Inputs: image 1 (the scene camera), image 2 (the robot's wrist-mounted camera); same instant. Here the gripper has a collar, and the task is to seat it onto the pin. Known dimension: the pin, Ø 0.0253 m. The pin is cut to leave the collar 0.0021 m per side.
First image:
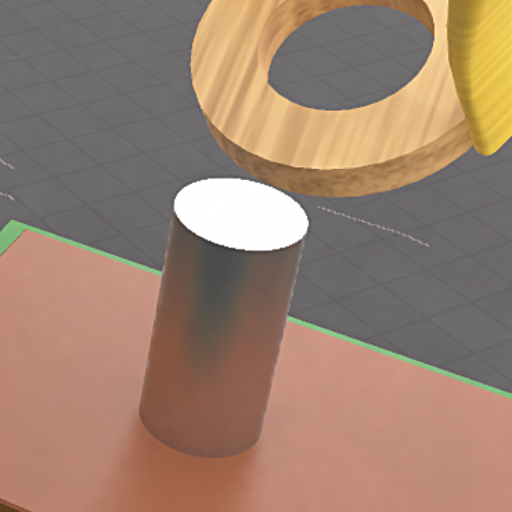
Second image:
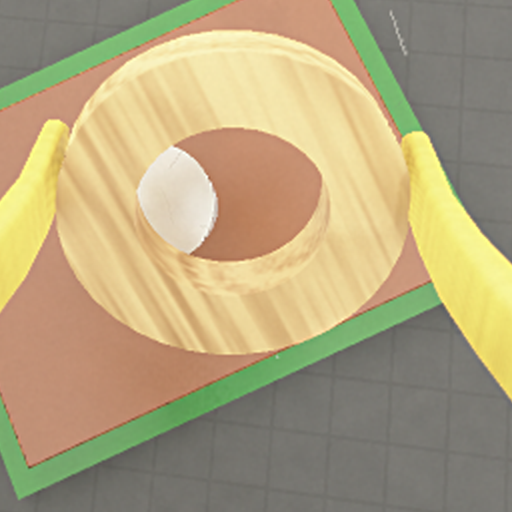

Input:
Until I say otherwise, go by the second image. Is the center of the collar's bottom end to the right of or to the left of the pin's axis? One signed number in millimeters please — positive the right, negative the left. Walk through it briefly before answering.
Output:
Leading end at [228, 185], pin at [152, 203]
Gap along the axis ≈ 37.6 mm
Pushed straight on, it lands at [229, 192]
Its miss has a component of 76.7 px to the right
Scale that way ≈ 4.86 px/mm
Offset = 76.7 / 4.86 = 15.8 mm
Answer: 15.8

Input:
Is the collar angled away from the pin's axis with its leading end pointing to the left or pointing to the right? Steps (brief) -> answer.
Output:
Leading end at [228, 185]
10 mm back along its center line: [232, 220]
If it were straight, that would be at [228, 183]
The difference has a component of 2.9 px to the right
At about 6.83 px/mm, that's 2.9 / 6.83 = 0.4 mm
Its rear end leans asin(0.4 / 10) = 2° that way, so its leading end points to the left
Answer: left

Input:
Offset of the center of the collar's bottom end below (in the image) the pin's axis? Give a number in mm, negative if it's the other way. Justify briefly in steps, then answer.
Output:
Leading end at [228, 185], pin at [152, 203]
Gap along the axis ≈ 37.6 mm
Pushed straight on, it lands at [229, 192]
Its miss has a component of 11.7 px toward the top of the picture
Scale that way ≈ 4.91 px/mm
Offset = 11.7 / 4.91 = 2.4 mm
Answer: -2.4

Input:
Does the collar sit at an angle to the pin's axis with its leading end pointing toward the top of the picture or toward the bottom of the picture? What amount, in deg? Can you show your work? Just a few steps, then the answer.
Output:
Leading end at [228, 185]
10 mm back along its center line: [232, 220]
If it were straight, that would be at [228, 183]
The difference has a component of 37.2 px toward the bottom of the picture
At about 6.88 px/mm, that's 37.2 / 6.88 = 5.4 mm
Its rear end leans asin(5.4 / 10) = 33° that way, so its leading end points toward the top of the picture
Answer: up, 33°
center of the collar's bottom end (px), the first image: [352, 70]
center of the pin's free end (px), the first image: [240, 213]
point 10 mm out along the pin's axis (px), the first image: [249, 168]
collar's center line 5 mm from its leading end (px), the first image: [347, 53]
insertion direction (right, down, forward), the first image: [-0.05, 0.85, 0.52]
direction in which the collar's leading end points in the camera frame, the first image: [0.38, 0.55, 0.74]
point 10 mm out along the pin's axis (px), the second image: [147, 203]
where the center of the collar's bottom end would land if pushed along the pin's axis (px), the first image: [311, 249]
